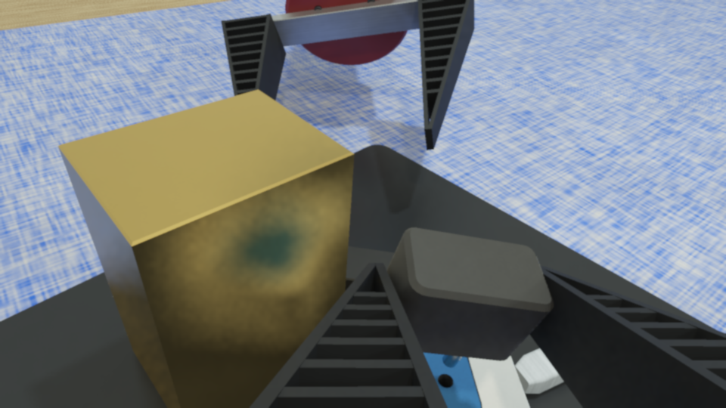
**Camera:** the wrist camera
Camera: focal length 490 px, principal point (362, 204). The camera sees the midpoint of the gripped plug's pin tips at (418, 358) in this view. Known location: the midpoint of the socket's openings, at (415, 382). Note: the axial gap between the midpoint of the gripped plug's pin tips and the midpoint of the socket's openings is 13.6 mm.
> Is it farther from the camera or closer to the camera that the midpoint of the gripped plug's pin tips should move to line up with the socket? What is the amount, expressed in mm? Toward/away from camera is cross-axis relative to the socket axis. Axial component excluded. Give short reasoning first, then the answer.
Tip at (418, 358), socket at (415, 382)
Gap along the axis ≈ 13.6 mm
Pushed straight in, it lands at (412, 384)
Its miss has a component of 3.5 px closer to the camera
Scale that way ≈ 2.85 px/mm
Offset = 3.5 / 2.85 = 1.2 mm
Answer: Farther, 1.2 mm

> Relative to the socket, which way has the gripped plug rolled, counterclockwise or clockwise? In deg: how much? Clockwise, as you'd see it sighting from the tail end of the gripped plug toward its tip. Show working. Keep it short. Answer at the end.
Across its tip, its midline runs from (379, 354) to (455, 362)
Matched to the socket, that would run from (380, 355) to (455, 360)
So it's rolled about 2° clockwise
Answer: Clockwise, 2 degrees

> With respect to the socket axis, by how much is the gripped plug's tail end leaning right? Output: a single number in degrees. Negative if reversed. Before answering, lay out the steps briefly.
Tip at (418, 358)
30 mm back along its center line: (457, 298)
If it were straight, that would be at (434, 288)
The difference has a component of 24.6 px right
At about 4.06 px/mm, that's 24.6 / 4.06 = 6.1 mm
Its tail end leans asin(6.1 / 30) = 12° that way, so its tip points left
Answer: 12

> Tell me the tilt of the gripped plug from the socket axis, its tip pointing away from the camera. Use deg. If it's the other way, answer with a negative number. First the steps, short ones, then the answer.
Tip at (418, 358)
30 mm back along its center line: (457, 298)
If it were straight, that would be at (434, 288)
The difference has a component of 2.5 px closer to the camera
At about 2.91 px/mm, that's 2.5 / 2.91 = 0.9 mm
Its tail end leans asin(0.9 / 30) = 2° that way, so its tip points farther from the camera
Answer: 2

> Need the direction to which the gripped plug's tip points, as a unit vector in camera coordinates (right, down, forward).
[-0.25, 0.71, 0.66]

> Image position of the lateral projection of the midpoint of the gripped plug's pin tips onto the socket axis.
(422, 355)

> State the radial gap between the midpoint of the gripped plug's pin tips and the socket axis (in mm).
1.5 mm
